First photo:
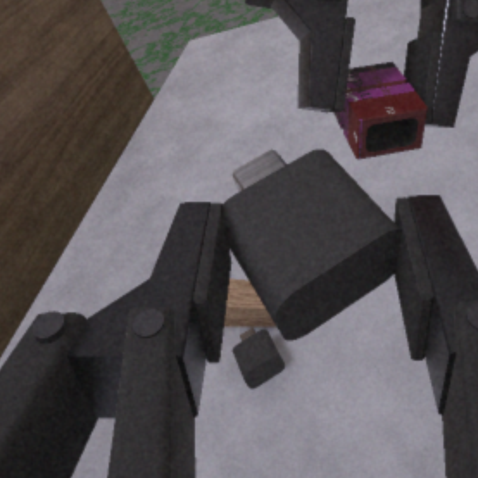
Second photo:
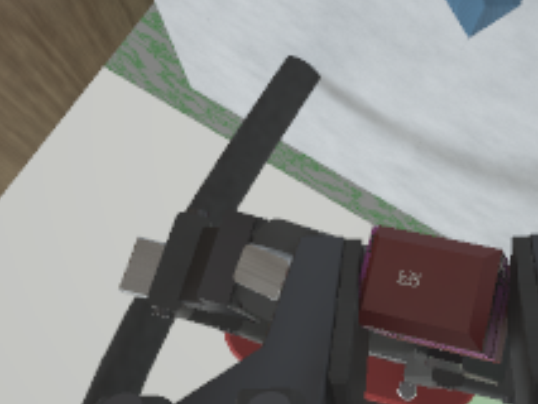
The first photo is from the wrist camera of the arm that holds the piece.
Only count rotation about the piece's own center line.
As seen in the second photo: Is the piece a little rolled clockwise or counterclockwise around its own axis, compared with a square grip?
clockwise
